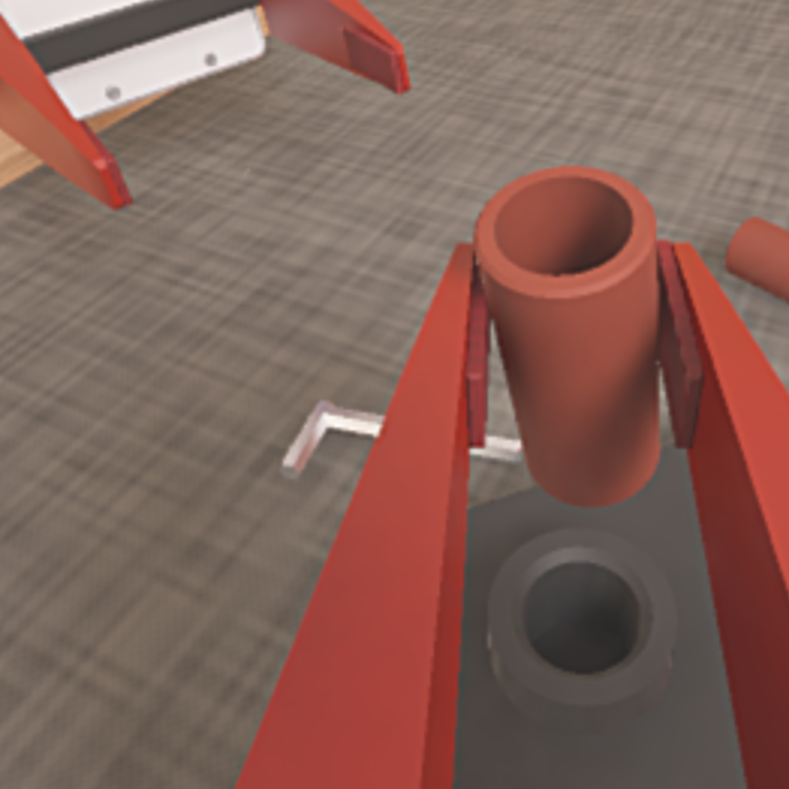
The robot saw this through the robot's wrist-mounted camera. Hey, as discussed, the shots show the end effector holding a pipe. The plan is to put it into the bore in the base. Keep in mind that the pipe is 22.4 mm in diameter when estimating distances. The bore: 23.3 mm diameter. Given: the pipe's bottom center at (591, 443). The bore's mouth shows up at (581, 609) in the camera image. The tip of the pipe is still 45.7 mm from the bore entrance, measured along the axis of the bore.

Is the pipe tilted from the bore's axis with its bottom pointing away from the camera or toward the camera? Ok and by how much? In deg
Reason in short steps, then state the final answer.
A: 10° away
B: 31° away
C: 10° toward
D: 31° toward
Bottom at (591, 443)
50 mm back along its center line: (564, 232)
If it were straight, that would be at (601, 186)
The difference has a component of 40.0 px toward the camera
At about 4.44 px/mm, that's 40.0 / 4.44 = 9.0 mm
Its top leans asin(9.0 / 50) = 10° that way, so its bottom points away from the camera
Answer: A
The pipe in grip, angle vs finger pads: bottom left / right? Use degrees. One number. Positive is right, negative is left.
7
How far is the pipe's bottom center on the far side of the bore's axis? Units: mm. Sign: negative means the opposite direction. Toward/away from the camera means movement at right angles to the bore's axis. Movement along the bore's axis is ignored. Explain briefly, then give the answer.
Bottom at (591, 443), bore at (581, 609)
Gap along the axis ≈ 45.7 mm
Pushed straight in, it lands at (585, 599)
Its miss has a component of 9.5 px away from the camera
Scale that way ≈ 4.78 px/mm
Offset = 9.5 / 4.78 = 2.0 mm
Answer: 2.0
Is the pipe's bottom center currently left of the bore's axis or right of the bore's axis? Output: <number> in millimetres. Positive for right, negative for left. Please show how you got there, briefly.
Bottom at (591, 443), bore at (581, 609)
Gap along the axis ≈ 45.7 mm
Pushed straight in, it lands at (585, 599)
Its miss has a component of 3.2 px right
Scale that way ≈ 5.17 px/mm
Offset = 3.2 / 5.17 = 0.6 mm
Answer: 0.6
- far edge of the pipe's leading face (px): (592, 386)
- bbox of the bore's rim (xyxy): [521, 555, 642, 668]
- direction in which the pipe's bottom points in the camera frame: [0.12, 0.69, 0.71]
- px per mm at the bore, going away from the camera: 4.8
